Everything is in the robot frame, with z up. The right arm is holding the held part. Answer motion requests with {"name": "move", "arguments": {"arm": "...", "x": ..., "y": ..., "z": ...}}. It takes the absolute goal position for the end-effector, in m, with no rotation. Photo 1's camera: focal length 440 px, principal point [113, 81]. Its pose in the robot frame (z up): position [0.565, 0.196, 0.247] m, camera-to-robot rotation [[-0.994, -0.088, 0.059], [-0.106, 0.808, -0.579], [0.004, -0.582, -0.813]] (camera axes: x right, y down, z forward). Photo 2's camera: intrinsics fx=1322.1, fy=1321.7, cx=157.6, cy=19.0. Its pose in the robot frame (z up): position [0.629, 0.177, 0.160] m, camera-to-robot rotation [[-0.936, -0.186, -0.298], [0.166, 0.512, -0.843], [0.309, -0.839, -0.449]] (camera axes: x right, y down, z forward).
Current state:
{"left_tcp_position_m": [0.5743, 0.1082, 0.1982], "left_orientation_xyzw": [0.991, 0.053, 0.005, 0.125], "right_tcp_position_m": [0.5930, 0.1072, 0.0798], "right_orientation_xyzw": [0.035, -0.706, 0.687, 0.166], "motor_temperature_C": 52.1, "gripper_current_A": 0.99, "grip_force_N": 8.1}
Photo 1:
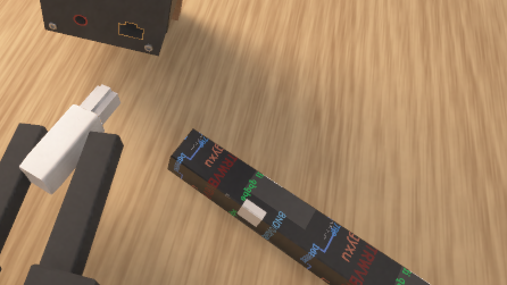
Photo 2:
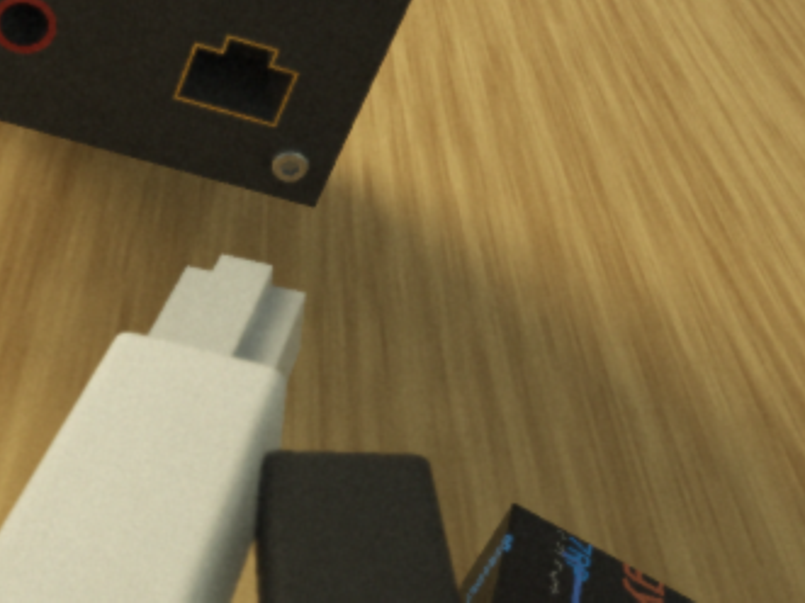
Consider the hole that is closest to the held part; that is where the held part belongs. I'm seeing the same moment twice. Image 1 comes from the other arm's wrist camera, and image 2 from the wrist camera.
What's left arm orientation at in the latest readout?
[0.991, 0.053, 0.005, 0.125]
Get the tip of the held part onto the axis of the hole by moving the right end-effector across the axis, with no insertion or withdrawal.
{"name": "move", "arguments": {"arm": "right", "x": 0.5933, "y": 0.1071, "z": 0.0827}}
